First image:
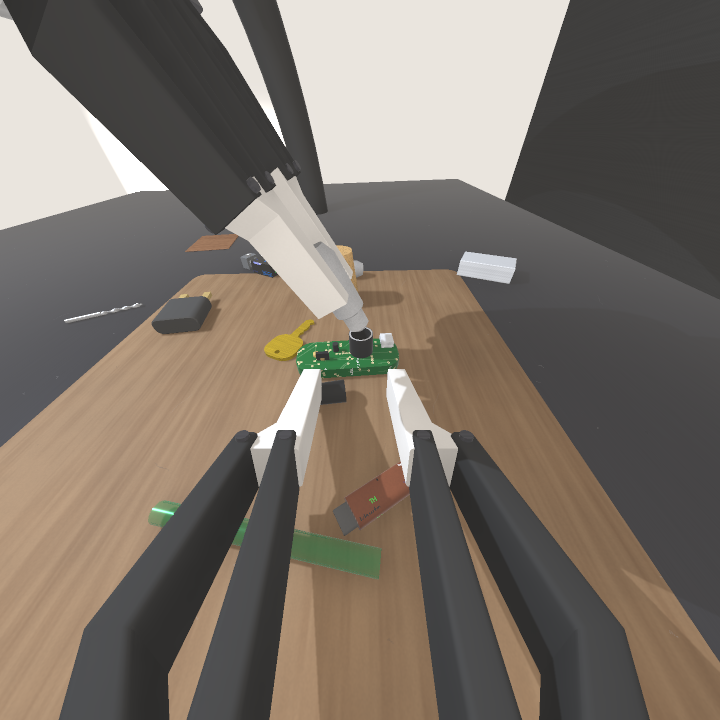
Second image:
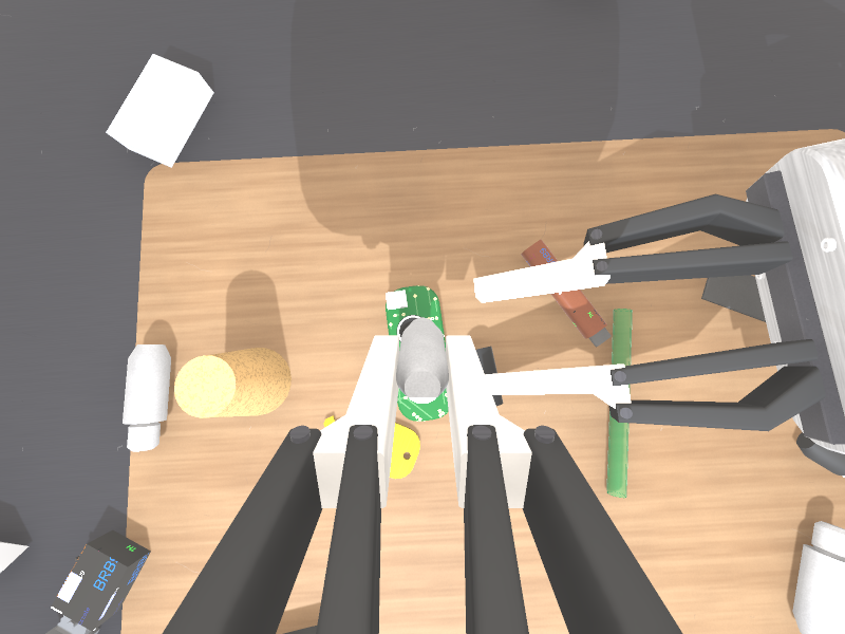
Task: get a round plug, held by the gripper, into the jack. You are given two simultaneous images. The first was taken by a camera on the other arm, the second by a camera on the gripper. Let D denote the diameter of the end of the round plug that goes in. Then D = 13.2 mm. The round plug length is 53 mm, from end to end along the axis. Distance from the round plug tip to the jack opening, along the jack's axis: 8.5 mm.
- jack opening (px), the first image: (360, 333)
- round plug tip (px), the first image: (360, 327)
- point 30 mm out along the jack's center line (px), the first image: (360, 292)
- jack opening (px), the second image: (413, 331)
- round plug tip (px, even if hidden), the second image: (422, 329)
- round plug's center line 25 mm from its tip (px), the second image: (422, 351)
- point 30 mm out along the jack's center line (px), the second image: (410, 324)
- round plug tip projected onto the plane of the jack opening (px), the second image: (422, 331)
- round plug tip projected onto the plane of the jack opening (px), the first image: (360, 337)
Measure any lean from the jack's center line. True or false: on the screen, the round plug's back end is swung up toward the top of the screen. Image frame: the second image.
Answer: False
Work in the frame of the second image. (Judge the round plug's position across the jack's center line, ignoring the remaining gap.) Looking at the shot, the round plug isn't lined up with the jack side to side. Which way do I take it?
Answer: Left
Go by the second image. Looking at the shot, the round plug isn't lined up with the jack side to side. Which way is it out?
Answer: Right
